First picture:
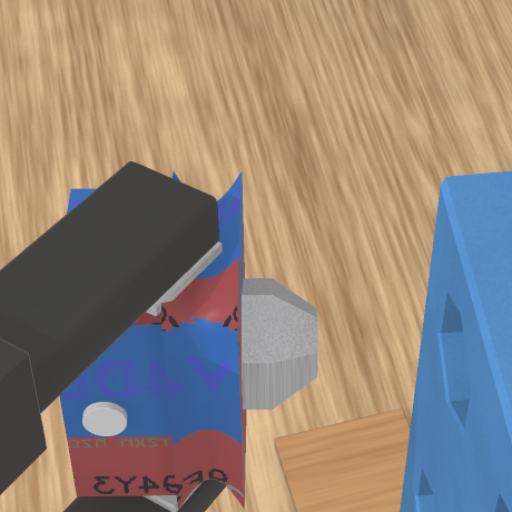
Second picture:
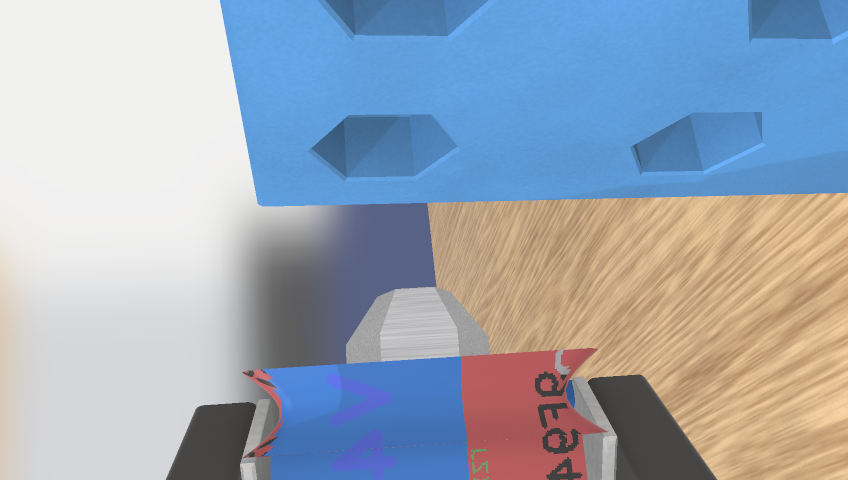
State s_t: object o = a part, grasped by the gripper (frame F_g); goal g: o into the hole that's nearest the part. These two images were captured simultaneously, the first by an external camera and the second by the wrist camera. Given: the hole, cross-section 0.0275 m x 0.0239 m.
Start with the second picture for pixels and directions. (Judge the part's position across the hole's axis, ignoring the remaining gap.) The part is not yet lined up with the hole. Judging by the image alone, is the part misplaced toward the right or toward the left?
Toward the right
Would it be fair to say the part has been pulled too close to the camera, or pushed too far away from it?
pushed
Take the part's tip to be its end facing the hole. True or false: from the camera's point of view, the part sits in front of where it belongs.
False
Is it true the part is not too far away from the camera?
No
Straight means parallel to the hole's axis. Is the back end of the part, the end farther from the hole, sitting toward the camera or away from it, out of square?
Away from it
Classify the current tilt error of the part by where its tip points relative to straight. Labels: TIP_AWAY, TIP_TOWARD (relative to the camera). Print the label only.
TIP_TOWARD
